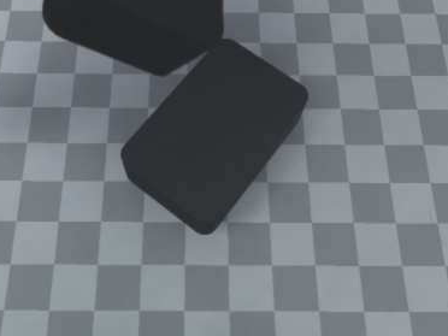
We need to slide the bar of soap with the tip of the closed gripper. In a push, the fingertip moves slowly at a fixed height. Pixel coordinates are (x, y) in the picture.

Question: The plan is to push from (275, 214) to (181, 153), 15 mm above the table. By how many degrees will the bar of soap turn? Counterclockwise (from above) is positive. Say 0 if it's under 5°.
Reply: -35
